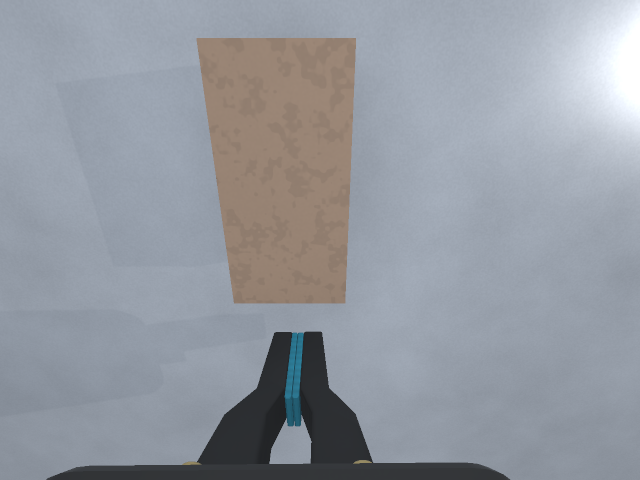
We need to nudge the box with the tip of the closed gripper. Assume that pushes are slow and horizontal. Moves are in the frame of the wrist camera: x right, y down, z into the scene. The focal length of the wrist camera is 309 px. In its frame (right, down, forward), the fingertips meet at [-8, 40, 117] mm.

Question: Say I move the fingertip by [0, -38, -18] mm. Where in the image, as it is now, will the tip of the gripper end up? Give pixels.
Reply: [294, 245]

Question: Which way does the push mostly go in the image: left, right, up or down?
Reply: up

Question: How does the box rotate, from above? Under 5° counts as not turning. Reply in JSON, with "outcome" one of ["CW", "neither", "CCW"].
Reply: {"outcome": "neither"}

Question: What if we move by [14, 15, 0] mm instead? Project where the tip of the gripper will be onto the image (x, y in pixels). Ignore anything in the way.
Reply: [337, 385]

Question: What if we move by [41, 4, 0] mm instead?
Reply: [408, 356]
